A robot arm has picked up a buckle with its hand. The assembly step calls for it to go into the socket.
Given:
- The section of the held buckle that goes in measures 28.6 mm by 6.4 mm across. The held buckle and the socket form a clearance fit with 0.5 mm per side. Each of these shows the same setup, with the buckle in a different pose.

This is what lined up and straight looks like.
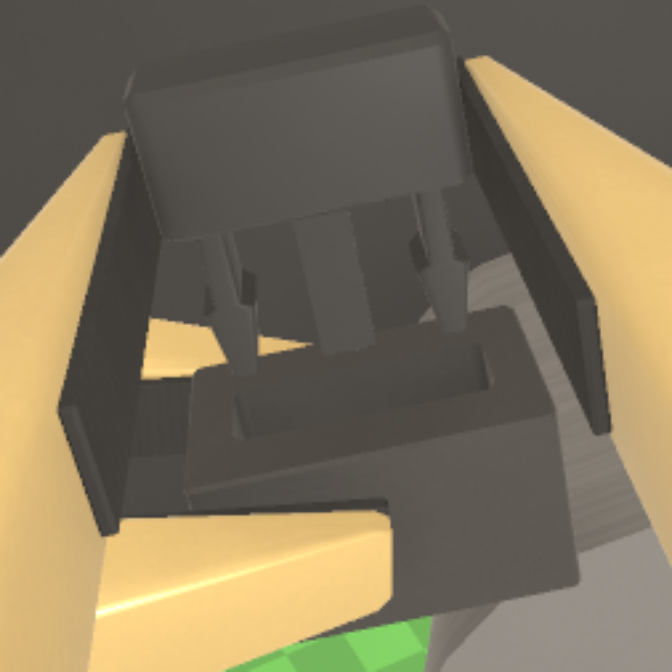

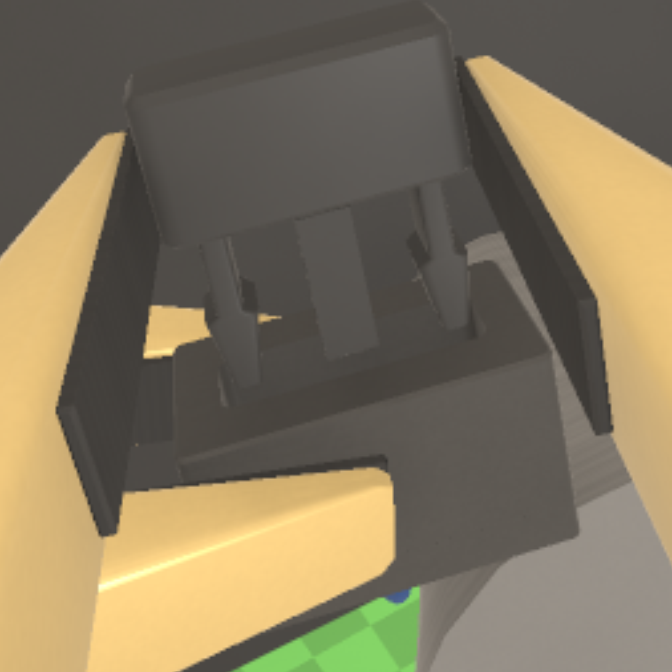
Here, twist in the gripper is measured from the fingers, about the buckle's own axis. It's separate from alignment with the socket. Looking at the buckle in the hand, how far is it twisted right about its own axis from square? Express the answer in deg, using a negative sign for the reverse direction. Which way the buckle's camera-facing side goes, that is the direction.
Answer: 6
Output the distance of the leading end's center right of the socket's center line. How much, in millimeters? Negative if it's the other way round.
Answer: 0.1
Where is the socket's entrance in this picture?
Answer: [350, 349]

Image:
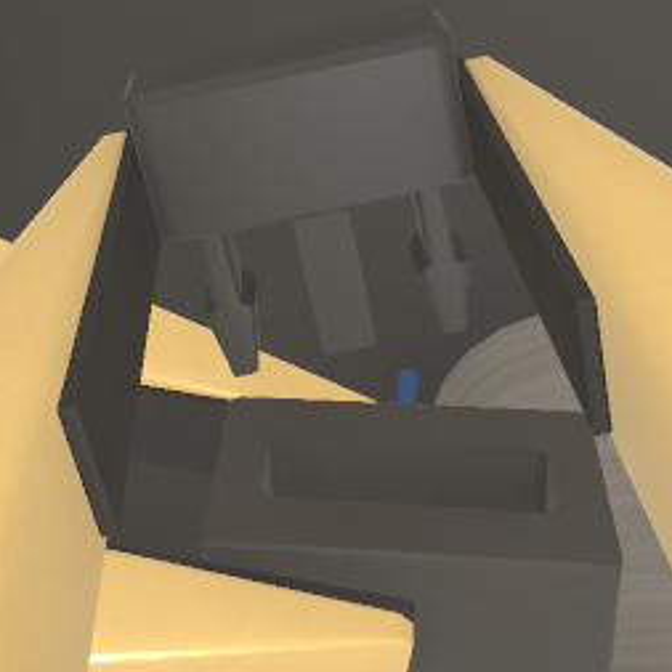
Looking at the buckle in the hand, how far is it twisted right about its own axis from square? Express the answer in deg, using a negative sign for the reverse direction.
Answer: 0
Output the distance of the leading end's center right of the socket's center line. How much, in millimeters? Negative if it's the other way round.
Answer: -5.7
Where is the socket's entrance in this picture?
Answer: [405, 471]

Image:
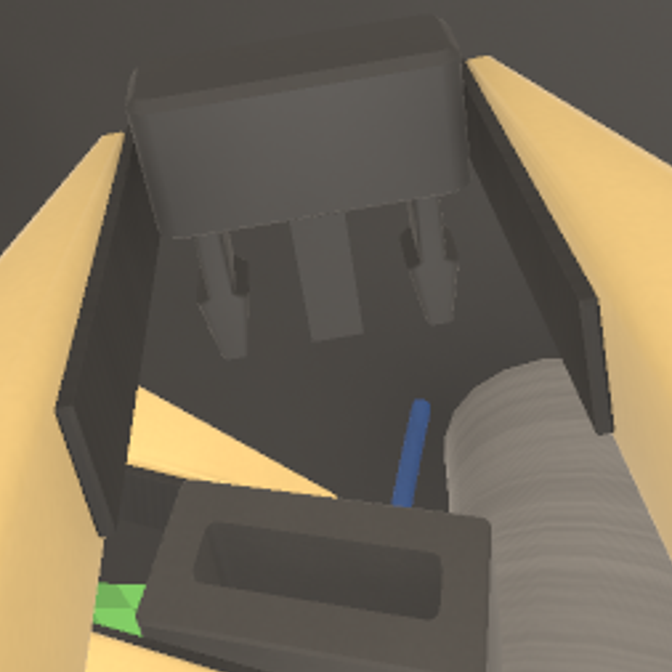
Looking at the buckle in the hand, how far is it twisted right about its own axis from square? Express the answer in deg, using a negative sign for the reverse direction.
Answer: 0
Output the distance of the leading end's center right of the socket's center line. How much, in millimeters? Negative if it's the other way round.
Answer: 7.7
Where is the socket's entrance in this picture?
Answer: [315, 567]

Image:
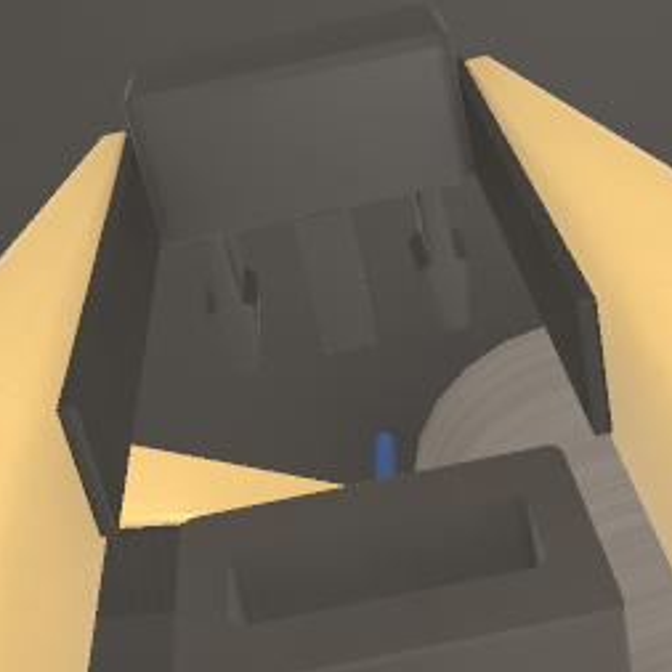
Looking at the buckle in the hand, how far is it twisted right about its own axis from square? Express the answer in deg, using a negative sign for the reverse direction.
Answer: 0
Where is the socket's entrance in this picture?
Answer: [382, 558]

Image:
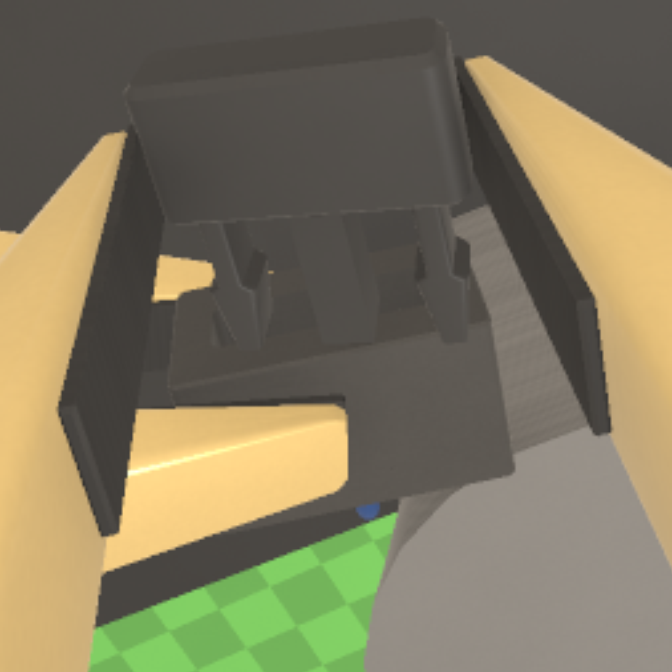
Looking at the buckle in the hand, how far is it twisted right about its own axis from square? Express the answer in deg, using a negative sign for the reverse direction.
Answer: -14
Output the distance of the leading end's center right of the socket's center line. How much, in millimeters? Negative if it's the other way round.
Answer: 3.0
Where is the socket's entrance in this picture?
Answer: [323, 305]

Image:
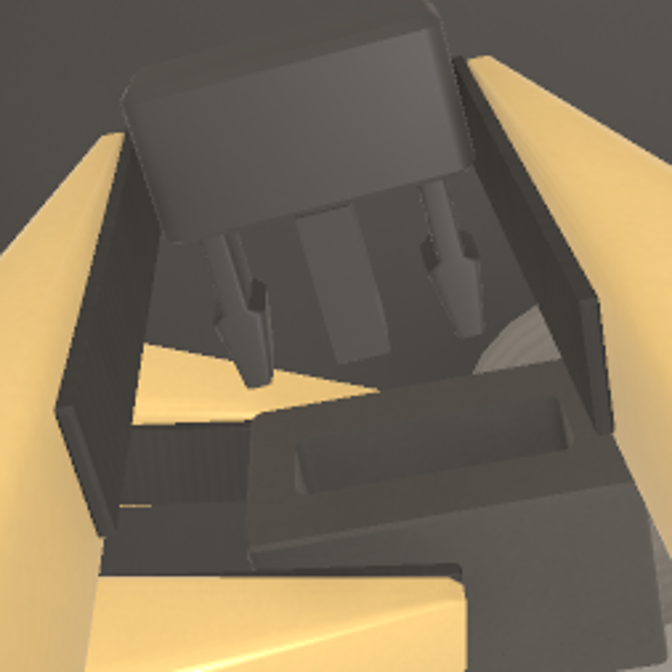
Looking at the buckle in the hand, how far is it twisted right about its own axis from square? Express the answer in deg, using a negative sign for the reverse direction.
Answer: -2
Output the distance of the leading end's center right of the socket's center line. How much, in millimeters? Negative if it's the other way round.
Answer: -4.7
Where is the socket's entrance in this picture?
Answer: [429, 443]

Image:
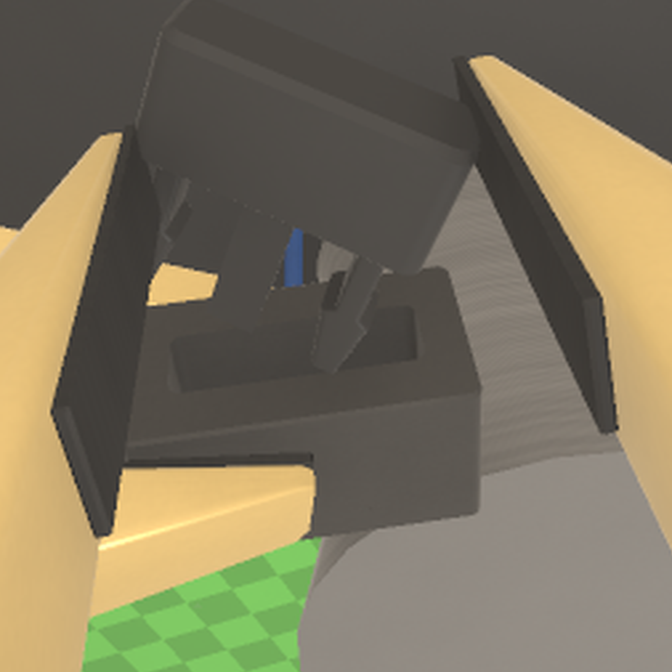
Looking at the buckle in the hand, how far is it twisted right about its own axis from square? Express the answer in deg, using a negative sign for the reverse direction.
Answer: -23
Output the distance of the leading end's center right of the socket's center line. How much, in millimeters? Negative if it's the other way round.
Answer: -5.7
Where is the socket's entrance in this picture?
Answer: [294, 347]
